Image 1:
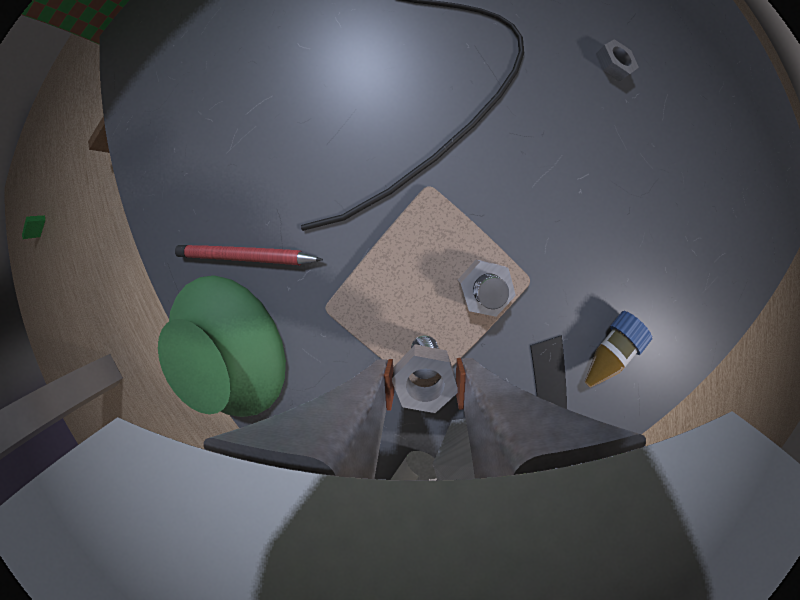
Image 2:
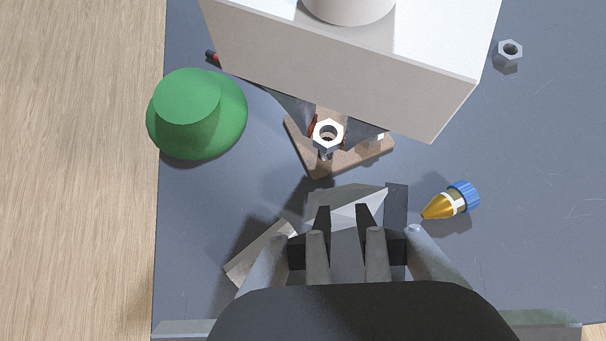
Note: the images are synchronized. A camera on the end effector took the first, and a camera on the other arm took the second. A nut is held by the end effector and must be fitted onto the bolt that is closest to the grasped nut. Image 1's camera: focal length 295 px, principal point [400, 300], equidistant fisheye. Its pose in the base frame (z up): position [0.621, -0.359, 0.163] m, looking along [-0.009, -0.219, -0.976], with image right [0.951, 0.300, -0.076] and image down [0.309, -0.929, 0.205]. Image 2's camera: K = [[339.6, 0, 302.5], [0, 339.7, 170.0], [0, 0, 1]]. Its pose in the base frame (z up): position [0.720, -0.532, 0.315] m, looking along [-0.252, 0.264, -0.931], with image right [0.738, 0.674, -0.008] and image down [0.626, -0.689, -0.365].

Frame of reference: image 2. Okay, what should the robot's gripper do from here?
It's lined up and straight, so push it straight on.
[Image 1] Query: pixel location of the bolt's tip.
[425, 365]
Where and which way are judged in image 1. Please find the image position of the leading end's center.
[425, 372]
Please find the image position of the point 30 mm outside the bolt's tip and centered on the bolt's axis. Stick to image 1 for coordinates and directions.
[425, 396]
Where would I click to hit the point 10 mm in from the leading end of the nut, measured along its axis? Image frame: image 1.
[425, 381]
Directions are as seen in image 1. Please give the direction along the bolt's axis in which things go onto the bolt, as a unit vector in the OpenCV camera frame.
[0.08, -0.21, 0.98]
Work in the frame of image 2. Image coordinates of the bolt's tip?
[326, 143]
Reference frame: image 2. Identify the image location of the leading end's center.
[327, 139]
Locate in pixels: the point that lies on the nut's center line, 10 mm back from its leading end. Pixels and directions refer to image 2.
[328, 134]
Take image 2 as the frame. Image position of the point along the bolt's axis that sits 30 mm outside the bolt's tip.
[328, 128]
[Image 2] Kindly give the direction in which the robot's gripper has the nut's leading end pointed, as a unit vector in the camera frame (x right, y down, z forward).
[0.01, 0.36, 0.93]
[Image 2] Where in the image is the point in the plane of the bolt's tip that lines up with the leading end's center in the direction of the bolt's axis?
[326, 143]
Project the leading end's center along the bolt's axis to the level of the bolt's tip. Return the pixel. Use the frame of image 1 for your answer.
[425, 365]
